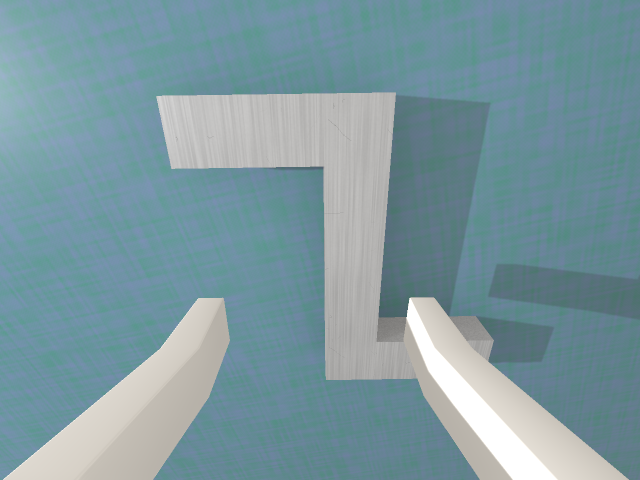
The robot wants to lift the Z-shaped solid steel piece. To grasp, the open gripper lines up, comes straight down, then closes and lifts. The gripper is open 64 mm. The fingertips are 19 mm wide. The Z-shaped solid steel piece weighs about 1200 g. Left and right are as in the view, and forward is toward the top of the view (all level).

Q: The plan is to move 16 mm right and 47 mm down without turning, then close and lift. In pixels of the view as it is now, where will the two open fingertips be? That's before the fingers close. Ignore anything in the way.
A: (285, 259) and (413, 259)

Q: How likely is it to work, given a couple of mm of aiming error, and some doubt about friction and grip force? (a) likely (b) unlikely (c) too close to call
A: a
